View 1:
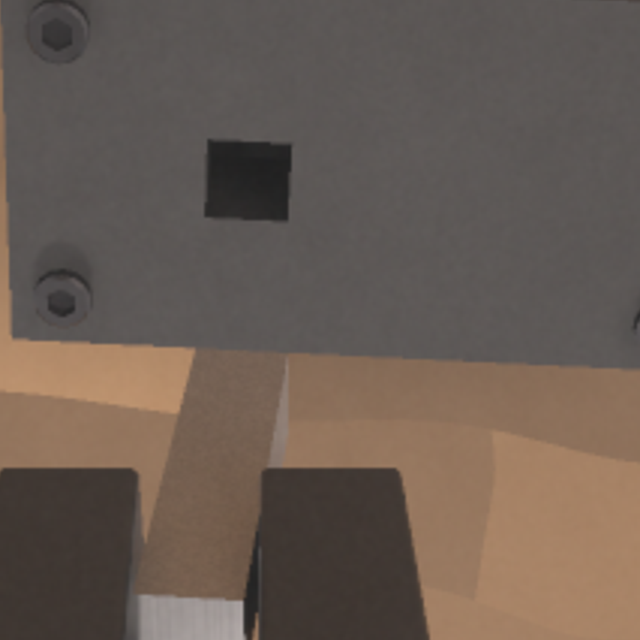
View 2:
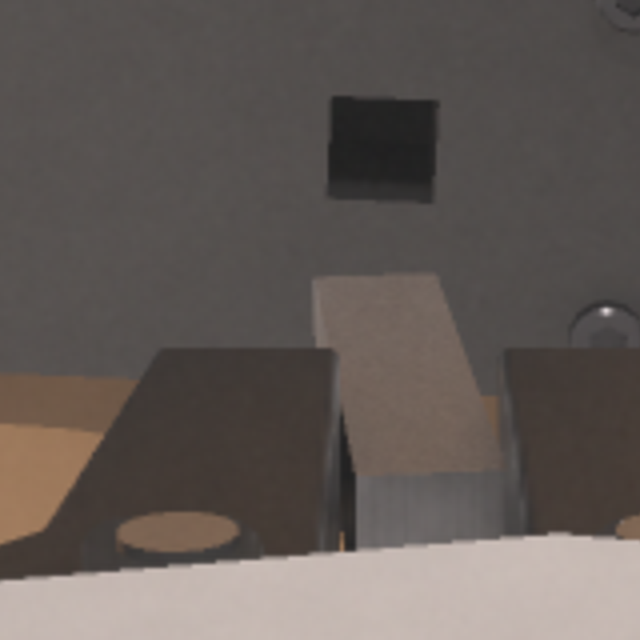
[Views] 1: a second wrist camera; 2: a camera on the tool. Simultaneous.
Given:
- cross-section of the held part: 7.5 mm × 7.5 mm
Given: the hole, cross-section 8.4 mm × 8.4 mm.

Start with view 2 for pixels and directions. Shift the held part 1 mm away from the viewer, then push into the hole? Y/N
No. Tilt the held part's back end 5.3° to the left and 2.4° away from the viewer, pivoting on its tip. Twist it 3.0° clockwise, as seen from its back end. Then make that move, and push it straight in.
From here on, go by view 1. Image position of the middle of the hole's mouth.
[247, 181]
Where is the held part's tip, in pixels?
[242, 390]
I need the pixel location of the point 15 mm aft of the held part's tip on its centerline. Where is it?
[219, 499]
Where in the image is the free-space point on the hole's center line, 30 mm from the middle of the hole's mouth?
[240, 328]
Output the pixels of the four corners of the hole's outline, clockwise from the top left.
[207, 139], [292, 143], [287, 221], [204, 217]
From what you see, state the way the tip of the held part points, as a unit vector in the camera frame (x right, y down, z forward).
[0.10, -0.59, 0.80]
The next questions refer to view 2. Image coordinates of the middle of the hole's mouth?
[382, 150]
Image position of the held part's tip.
[375, 333]
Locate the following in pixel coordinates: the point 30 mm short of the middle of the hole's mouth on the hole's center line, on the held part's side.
[382, 289]
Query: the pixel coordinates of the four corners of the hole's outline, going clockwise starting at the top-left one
[331, 95], [439, 101], [433, 203], [326, 198]
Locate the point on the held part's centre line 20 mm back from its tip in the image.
[408, 456]
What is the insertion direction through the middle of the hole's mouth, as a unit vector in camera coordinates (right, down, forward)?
[-0.01, -0.26, 0.97]
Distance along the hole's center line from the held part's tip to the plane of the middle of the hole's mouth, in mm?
39 mm
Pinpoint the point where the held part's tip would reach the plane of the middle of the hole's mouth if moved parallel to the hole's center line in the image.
[377, 142]
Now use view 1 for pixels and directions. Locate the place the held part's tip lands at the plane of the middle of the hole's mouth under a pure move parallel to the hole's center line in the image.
[251, 187]
